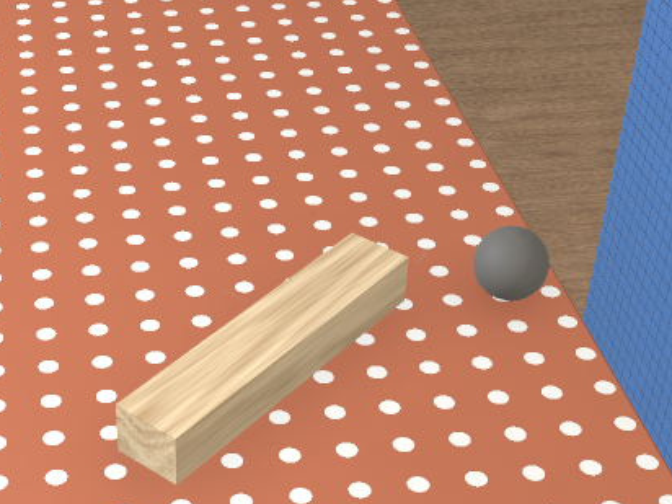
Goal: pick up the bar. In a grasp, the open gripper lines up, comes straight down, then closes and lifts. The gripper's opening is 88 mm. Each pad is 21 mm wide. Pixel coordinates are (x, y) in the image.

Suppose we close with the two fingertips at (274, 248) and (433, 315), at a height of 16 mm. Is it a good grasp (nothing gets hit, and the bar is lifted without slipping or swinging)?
Yes
